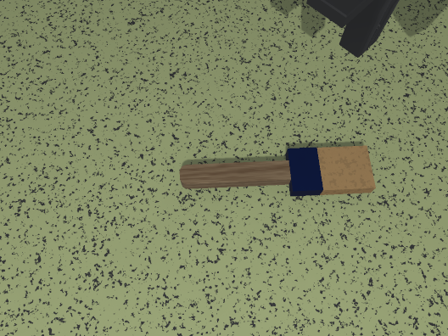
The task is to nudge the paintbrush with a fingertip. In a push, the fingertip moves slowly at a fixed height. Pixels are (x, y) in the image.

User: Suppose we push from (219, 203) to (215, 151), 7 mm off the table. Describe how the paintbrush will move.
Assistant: It slides, and turns clockwise by about 25° (seen from above).
